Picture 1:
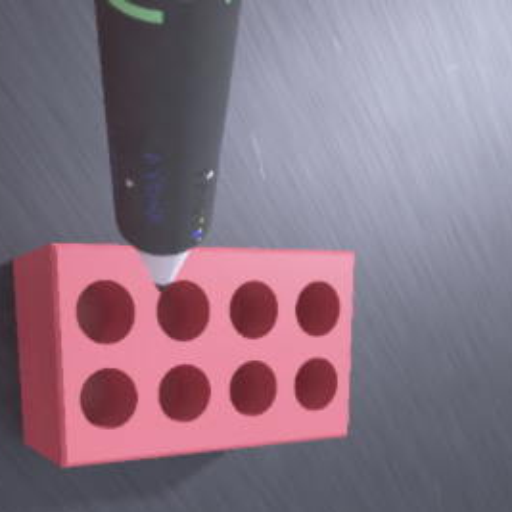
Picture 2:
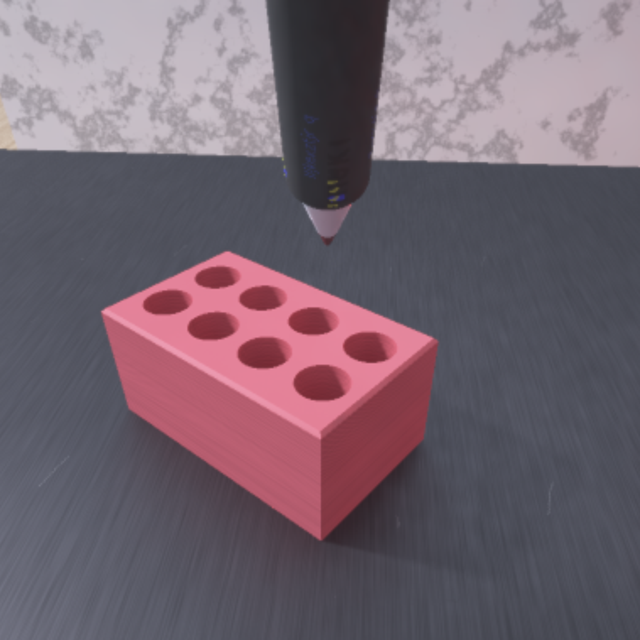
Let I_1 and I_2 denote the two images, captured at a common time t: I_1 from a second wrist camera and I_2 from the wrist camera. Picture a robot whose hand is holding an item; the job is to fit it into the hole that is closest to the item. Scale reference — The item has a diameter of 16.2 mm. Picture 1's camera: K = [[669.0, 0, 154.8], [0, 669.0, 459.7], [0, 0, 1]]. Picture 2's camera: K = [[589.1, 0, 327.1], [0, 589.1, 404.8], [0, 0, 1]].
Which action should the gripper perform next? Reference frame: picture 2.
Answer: Swing the item's tail end 35 degrees away from the camera, pivoting on its leading end. Move the item 1.2 mm left and 5.6 mm away from the camera. Then slide it straight in.
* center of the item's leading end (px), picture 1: (162, 289)
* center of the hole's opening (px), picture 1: (106, 312)
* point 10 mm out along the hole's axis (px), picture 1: (119, 311)
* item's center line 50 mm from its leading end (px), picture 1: (165, 98)
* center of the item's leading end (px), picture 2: (327, 242)
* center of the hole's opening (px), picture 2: (322, 382)
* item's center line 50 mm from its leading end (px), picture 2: (327, 68)
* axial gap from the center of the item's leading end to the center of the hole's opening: 45.7 mm
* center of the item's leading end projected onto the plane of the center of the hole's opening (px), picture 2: (326, 394)
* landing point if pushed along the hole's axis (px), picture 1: (89, 298)
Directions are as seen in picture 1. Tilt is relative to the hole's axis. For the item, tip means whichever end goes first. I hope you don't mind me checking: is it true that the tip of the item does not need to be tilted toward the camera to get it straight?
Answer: No
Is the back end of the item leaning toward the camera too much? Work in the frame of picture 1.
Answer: Yes
